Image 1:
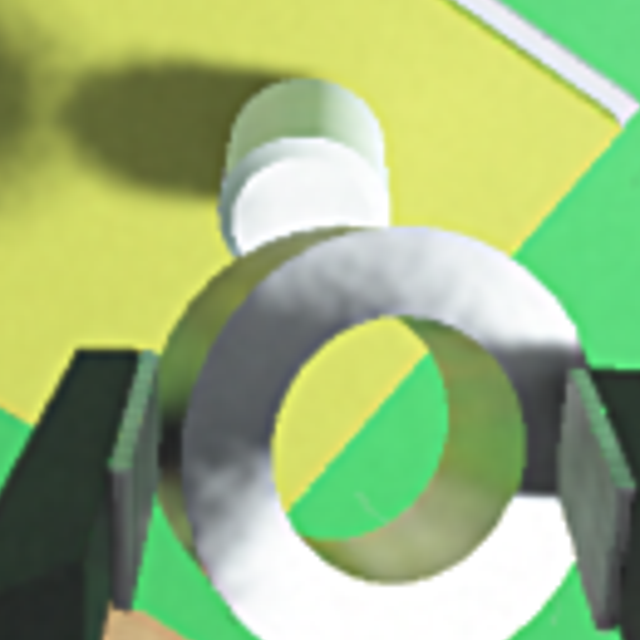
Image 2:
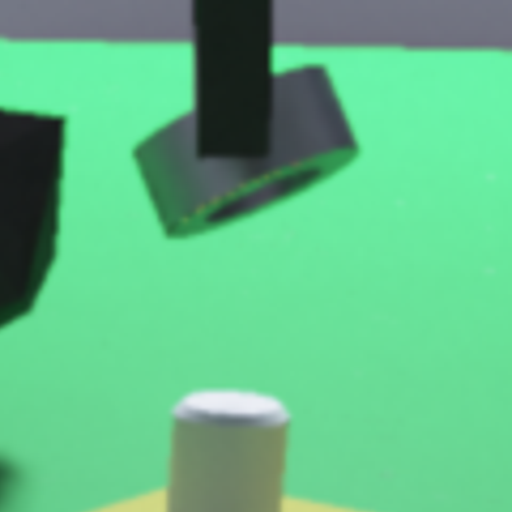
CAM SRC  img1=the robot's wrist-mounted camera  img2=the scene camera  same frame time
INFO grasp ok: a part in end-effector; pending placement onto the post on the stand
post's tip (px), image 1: (302, 223)
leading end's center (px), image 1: (339, 421)
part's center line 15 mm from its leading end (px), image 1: (398, 449)
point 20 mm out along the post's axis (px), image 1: (298, 307)
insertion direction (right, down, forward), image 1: [0.03, -0.42, 0.91]
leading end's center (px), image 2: (263, 195)
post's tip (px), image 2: (232, 402)
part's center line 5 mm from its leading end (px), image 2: (252, 169)
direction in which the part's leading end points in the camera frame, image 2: [0.38, 0.93, 0.01]
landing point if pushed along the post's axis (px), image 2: (246, 398)
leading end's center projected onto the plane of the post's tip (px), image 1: (338, 245)
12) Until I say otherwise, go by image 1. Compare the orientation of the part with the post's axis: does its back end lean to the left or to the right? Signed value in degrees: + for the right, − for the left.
+18
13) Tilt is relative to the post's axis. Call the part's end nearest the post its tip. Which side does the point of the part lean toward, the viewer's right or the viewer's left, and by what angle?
The viewer's left, 18°
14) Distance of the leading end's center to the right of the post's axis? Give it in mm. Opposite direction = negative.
+4
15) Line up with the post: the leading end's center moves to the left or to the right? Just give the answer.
left
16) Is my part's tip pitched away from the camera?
Yes.
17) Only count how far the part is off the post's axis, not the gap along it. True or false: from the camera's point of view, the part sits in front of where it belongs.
False
